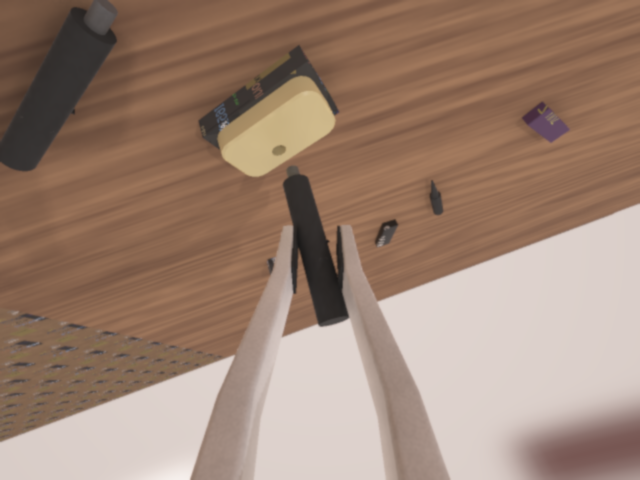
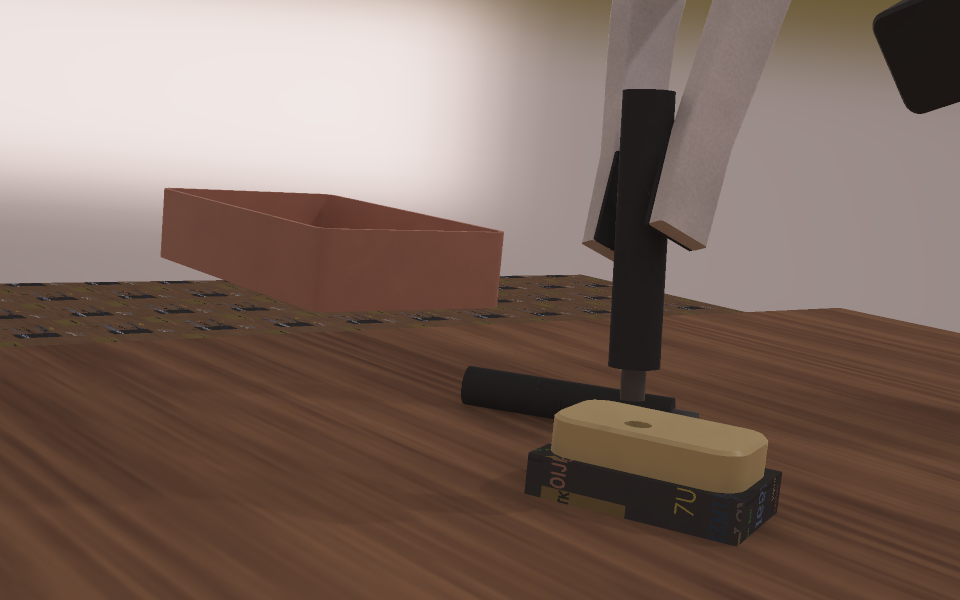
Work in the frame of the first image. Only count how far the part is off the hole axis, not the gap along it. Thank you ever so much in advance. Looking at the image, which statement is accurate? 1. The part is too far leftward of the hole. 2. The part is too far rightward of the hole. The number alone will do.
2

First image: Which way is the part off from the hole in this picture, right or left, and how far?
Right, 2.7 mm

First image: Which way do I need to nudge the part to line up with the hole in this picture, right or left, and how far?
Left, 2.7 mm

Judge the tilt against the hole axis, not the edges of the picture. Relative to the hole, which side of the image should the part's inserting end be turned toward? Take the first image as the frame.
Left

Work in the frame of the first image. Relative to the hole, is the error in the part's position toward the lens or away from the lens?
Away from the lens
